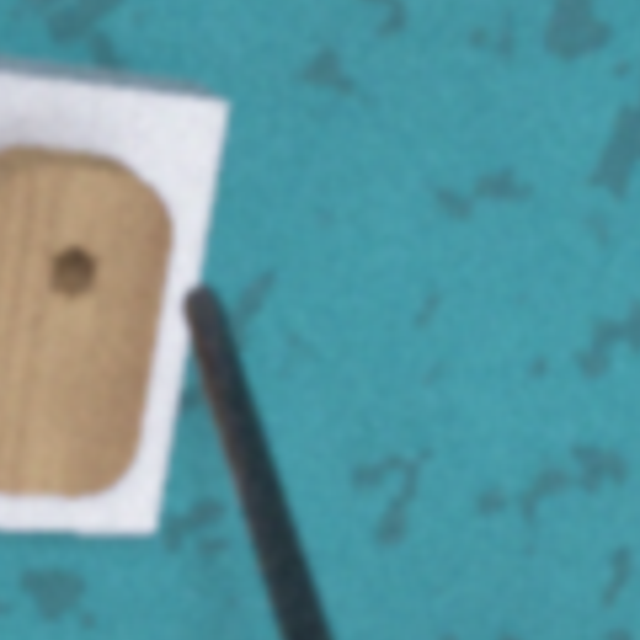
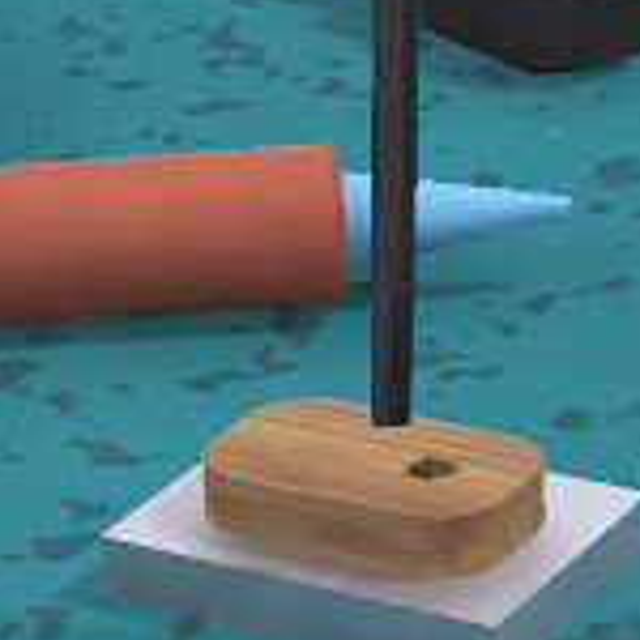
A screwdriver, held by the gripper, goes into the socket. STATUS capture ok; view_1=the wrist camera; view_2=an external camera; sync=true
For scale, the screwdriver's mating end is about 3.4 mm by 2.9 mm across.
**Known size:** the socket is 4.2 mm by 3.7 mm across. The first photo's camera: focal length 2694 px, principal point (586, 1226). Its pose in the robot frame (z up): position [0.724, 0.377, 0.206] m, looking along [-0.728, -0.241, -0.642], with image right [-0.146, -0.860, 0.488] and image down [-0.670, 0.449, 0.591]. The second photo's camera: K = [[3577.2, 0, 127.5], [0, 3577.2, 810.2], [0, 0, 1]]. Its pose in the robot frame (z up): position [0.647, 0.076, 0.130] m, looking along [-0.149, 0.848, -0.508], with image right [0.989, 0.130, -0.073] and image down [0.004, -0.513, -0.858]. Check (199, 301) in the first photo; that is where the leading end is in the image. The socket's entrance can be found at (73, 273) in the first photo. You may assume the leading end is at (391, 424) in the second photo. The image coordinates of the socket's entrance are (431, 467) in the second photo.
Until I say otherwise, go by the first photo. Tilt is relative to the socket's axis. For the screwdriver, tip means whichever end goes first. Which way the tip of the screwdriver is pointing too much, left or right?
It points too much to the right.
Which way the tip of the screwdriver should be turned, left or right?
It should be turned to the left.
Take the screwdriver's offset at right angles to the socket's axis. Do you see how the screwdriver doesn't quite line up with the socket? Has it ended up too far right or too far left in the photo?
It's ended up too far right.
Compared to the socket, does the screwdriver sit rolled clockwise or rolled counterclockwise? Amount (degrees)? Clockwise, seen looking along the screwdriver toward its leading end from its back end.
Hard to tell from this view: probably between 24 degrees clockwise and 6 degrees counterclockwise. A closer look or another angle would help.
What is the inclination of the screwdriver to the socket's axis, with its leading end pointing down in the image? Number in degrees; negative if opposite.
-1
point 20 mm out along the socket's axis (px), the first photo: (175, 374)
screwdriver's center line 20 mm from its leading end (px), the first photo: (237, 421)
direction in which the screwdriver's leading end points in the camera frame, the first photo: [-0.24, -0.67, 0.70]
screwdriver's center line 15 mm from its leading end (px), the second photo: (393, 223)
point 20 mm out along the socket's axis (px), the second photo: (423, 224)
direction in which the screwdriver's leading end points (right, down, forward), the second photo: [0.01, 0.96, 0.27]
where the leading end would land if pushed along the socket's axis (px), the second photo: (394, 507)
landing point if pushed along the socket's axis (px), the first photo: (164, 268)
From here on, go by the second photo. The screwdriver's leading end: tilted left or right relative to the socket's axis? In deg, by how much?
left, 3 degrees
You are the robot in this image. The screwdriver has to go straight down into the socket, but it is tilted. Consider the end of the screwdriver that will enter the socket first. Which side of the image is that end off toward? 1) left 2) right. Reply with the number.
1
